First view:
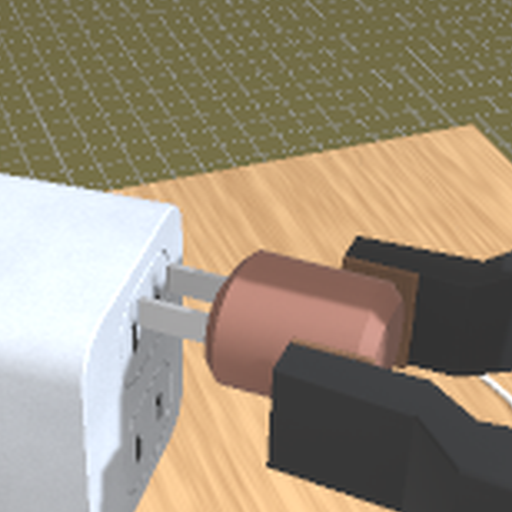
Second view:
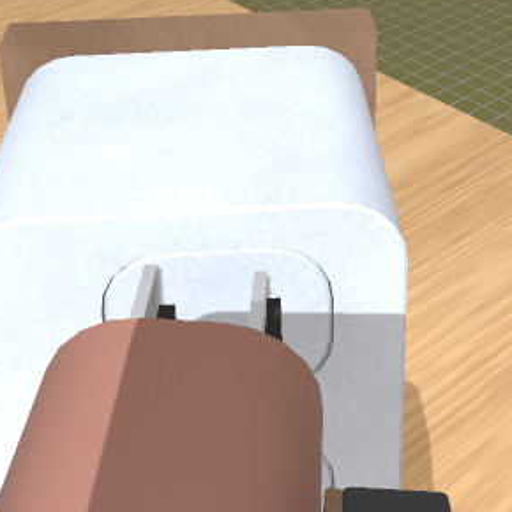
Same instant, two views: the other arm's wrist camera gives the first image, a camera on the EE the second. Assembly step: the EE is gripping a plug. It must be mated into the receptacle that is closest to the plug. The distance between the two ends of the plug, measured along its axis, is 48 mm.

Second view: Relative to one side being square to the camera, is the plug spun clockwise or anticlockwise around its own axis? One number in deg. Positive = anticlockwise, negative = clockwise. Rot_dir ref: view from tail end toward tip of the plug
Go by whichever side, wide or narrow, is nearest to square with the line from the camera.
9
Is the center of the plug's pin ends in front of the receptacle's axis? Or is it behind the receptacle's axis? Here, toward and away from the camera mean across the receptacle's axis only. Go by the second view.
In front
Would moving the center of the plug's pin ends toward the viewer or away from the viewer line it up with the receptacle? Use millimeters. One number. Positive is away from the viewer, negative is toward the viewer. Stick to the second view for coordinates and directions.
7.4
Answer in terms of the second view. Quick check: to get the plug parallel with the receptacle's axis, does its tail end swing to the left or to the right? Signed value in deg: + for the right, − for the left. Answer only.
6
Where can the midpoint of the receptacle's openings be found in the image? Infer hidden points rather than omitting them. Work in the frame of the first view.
[145, 317]
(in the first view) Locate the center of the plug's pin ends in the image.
[153, 293]
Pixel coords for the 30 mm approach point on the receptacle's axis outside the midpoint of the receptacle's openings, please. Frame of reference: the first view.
[290, 344]
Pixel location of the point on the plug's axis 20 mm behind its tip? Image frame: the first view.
[248, 317]
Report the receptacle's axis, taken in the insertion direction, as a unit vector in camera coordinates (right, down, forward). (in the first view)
[-0.98, -0.17, 0.11]
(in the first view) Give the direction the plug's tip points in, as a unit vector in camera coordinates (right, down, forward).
[-0.95, -0.22, 0.20]
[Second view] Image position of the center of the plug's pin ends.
[206, 287]
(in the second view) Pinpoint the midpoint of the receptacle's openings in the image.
[219, 325]
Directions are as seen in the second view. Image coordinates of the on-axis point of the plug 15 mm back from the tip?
[187, 385]
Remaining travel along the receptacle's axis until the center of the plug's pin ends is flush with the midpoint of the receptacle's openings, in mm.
2.1 mm
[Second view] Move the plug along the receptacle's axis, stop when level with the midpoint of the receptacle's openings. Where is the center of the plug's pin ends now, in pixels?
[206, 275]
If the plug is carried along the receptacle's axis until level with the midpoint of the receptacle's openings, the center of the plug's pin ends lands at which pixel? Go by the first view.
[143, 291]
